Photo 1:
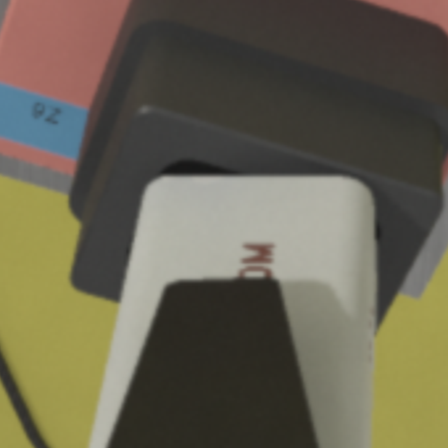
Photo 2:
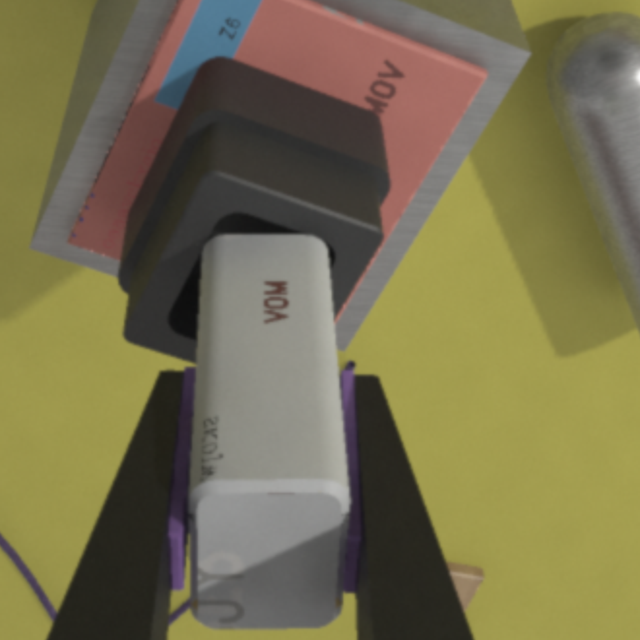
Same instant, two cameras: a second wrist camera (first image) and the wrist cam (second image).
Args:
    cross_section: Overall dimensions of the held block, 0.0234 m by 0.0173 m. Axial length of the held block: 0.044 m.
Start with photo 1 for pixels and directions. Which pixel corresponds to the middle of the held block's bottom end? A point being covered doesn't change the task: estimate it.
(262, 235)

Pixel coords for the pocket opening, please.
(252, 246)

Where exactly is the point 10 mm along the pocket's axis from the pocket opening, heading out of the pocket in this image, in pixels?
(245, 316)

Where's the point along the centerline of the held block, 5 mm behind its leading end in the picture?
(257, 269)

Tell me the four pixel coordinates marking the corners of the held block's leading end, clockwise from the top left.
(152, 176), (363, 178), (368, 291), (166, 289)

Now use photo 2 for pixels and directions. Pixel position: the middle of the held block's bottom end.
(264, 298)

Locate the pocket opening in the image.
(250, 288)

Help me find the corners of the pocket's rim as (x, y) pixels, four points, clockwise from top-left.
(225, 205), (344, 247), (273, 365), (160, 329)

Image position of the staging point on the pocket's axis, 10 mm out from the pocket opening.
(249, 339)

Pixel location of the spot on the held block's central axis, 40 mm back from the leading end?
(267, 533)

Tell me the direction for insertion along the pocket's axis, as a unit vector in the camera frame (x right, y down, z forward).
[-0.02, -0.47, 0.88]

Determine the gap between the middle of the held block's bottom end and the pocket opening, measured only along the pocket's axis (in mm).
0.5 mm

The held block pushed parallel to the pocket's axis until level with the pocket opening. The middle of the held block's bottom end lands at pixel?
(264, 295)

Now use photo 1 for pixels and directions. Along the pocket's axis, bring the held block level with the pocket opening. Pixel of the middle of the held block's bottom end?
(262, 231)

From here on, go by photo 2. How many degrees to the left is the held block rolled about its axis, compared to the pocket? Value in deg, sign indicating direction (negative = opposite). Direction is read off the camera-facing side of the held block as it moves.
+23

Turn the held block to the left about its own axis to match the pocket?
no

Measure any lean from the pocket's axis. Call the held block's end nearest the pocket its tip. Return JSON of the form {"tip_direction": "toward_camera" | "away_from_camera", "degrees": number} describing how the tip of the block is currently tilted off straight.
{"tip_direction": "away_from_camera", "degrees": 2}

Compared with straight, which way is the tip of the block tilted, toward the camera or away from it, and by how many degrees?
Away from the camera, 2°

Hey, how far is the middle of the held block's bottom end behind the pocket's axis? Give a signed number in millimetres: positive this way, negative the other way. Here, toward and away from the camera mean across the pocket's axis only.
+1.2

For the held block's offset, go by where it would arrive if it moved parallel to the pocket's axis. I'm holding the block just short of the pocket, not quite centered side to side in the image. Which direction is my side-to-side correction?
Leftward.

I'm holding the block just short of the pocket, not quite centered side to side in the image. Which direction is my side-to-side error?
Rightward.

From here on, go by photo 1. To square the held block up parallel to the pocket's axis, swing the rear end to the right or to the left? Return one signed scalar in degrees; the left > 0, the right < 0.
-2

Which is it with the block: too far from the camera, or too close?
Too close to the camera, 2.1 mm.

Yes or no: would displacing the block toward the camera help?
No
